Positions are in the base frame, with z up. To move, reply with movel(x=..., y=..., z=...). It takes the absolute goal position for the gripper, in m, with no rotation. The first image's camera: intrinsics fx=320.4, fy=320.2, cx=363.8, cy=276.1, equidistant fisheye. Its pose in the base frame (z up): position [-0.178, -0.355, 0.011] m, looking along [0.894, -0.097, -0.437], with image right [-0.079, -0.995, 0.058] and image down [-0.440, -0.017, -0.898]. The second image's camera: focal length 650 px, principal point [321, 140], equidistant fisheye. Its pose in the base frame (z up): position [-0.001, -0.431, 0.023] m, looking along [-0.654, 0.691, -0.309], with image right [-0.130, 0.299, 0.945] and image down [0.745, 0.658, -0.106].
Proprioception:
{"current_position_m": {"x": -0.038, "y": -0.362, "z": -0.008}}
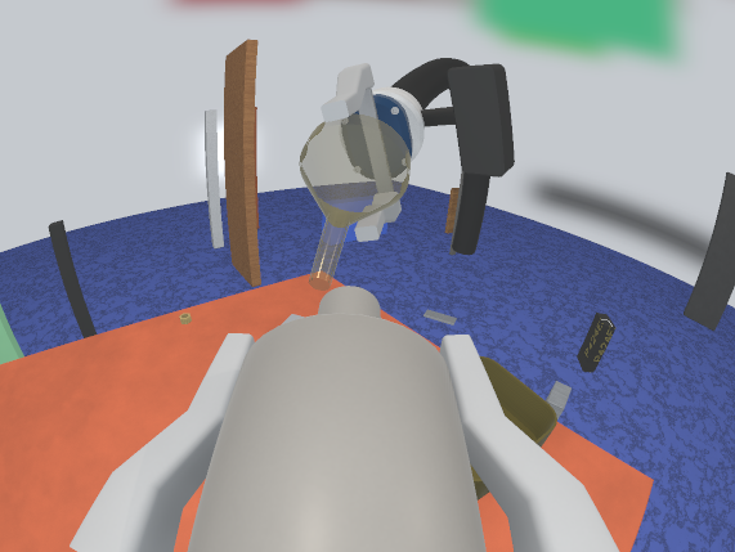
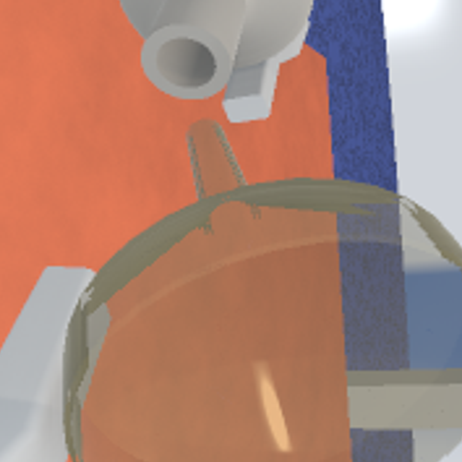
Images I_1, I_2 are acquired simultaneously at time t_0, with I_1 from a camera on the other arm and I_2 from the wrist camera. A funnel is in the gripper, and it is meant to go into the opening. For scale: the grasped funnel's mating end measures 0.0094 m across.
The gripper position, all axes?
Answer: {"x": -0.038, "y": -0.362, "z": -0.008}
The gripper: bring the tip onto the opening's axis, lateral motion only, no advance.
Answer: movel(x=-0.039, y=-0.373, z=-0.010)
